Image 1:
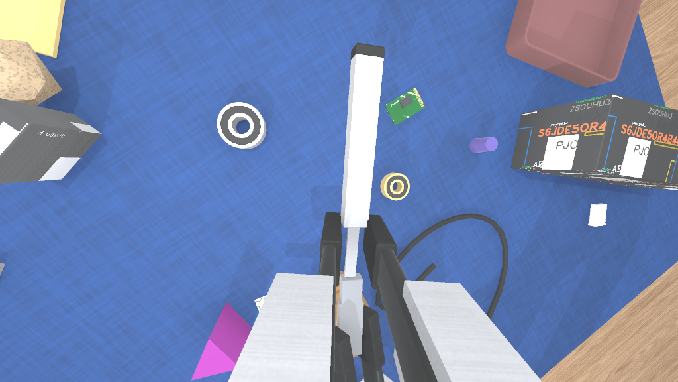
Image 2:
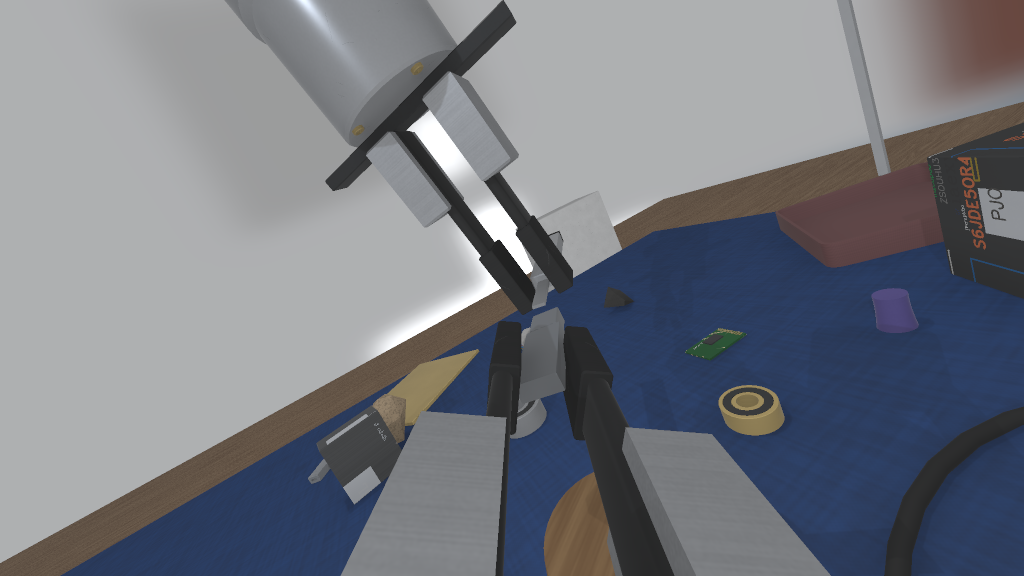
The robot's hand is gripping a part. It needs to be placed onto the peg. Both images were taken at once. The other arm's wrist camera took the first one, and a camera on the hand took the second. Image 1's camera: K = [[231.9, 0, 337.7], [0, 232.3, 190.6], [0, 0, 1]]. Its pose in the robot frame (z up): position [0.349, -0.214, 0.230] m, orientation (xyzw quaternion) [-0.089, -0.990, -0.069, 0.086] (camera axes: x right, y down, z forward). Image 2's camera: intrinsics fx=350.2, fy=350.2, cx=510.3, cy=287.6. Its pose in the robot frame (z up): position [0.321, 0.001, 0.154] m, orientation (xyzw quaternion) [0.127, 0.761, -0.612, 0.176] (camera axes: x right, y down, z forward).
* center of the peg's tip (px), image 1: (349, 275)
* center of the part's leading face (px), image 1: (351, 276)
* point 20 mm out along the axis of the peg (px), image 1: (347, 307)
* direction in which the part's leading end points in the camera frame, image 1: [0.02, -0.98, -0.18]
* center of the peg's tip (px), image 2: (538, 305)
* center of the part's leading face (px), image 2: (548, 318)
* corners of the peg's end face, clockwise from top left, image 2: (531, 306), (544, 302), (545, 305), (533, 309)
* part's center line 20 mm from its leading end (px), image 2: (545, 340)
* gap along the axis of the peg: 4.1 mm
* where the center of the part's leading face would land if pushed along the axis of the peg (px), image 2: (549, 314)
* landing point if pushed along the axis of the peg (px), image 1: (351, 270)
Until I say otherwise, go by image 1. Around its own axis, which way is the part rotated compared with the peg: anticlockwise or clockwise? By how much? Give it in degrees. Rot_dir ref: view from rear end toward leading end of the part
3° anticlockwise
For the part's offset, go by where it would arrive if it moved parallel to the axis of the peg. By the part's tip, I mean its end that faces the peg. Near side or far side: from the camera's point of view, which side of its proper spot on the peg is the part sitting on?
Far side
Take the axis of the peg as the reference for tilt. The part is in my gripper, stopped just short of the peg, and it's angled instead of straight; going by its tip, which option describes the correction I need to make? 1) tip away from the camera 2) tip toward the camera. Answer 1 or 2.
2
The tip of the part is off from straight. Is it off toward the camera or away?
away
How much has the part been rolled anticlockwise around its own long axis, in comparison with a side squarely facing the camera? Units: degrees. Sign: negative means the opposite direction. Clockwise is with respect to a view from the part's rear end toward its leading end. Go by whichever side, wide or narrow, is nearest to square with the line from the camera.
-14
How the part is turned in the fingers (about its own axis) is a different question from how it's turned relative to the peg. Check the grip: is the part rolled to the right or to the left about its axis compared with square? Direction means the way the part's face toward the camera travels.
left
